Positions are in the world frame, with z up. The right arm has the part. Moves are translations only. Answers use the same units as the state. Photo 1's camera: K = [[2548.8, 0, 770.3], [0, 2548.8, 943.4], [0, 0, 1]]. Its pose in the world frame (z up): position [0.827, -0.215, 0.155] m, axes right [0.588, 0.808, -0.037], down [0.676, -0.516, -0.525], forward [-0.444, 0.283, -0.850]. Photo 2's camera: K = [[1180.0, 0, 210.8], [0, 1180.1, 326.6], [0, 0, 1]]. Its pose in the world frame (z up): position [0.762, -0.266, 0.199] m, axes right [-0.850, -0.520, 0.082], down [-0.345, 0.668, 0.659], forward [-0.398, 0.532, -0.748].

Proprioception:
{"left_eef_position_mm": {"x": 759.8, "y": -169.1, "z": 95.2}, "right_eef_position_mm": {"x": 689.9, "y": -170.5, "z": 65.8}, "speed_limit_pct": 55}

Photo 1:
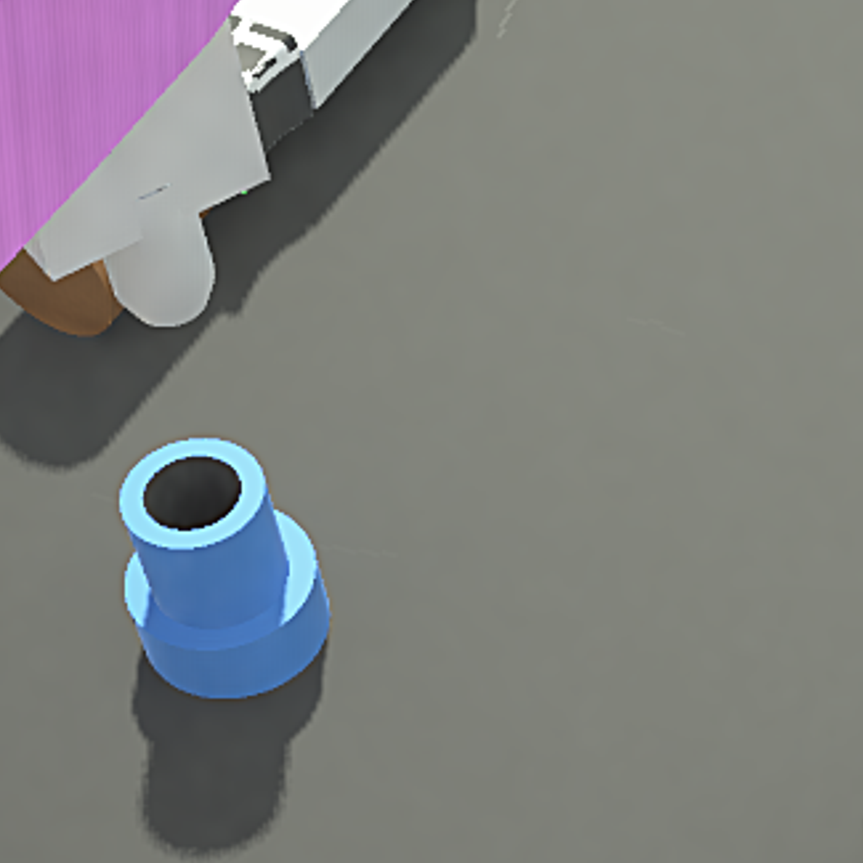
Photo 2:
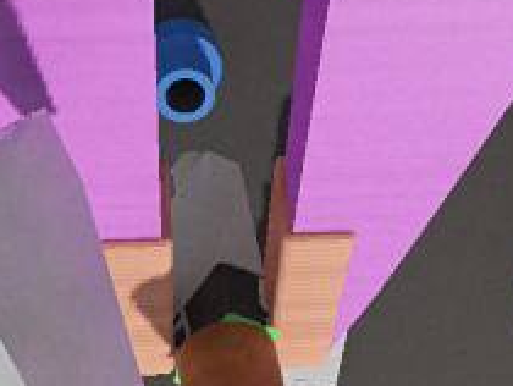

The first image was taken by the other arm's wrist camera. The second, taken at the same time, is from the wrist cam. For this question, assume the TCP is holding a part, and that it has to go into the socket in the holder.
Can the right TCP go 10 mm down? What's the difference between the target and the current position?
{"x": 0.0, "y": 0.0, "z": -10.0}
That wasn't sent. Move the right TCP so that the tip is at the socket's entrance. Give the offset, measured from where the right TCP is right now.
{"x": 2.3, "y": -3.6, "z": -15.0}
